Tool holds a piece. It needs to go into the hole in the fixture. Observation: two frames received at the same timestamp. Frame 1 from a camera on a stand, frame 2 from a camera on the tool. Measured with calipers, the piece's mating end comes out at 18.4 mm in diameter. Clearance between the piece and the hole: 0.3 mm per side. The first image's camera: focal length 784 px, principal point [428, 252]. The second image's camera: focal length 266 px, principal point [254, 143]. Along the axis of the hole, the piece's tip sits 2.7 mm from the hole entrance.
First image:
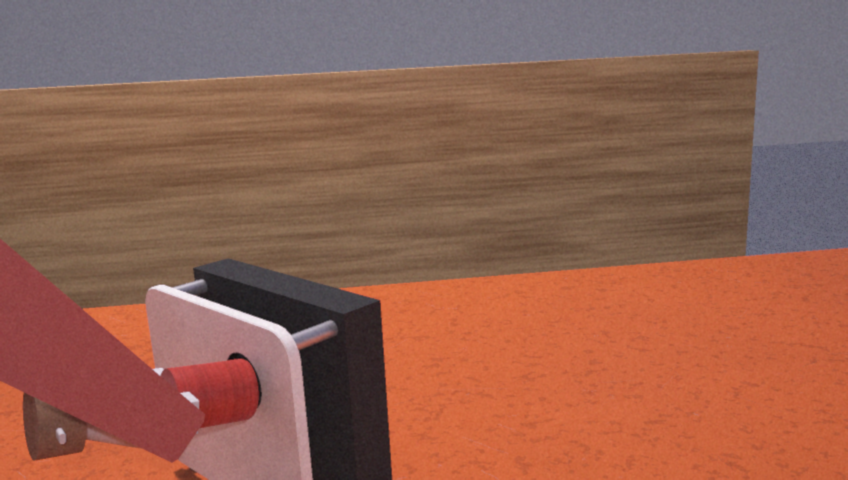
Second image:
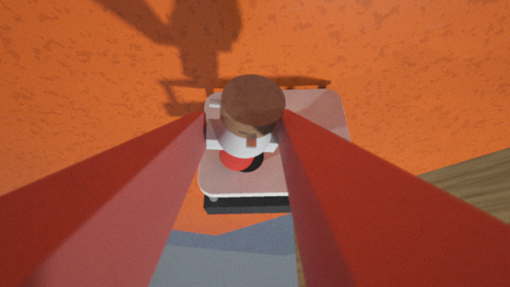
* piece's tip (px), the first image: [246, 388]
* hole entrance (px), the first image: [243, 381]
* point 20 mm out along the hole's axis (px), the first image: [185, 404]
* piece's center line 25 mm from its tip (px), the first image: [163, 401]
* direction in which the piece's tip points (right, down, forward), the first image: [0.80, -0.04, 0.60]
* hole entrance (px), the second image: [246, 156]
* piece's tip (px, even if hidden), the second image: [236, 154]
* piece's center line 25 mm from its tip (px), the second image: [241, 137]
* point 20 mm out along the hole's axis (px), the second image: [244, 137]
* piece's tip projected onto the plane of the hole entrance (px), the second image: [236, 156]
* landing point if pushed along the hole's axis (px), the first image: [253, 385]
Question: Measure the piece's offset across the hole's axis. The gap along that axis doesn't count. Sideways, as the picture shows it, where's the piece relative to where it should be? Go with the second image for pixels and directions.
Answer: Too far left
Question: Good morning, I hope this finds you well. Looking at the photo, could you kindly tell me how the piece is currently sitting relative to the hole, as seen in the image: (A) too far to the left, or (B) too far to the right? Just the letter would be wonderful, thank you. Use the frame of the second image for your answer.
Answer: A
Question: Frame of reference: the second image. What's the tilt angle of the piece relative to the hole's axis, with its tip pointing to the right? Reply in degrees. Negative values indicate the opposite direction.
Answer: -9
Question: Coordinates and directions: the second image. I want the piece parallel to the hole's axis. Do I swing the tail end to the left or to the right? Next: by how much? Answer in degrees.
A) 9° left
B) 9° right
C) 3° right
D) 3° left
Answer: A
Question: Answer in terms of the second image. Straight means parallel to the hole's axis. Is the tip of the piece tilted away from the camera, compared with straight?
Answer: Yes
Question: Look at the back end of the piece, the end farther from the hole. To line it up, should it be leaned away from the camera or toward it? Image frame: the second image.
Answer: Away
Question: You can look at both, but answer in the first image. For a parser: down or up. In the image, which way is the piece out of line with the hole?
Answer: down
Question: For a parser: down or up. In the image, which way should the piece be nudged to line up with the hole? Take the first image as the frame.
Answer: up
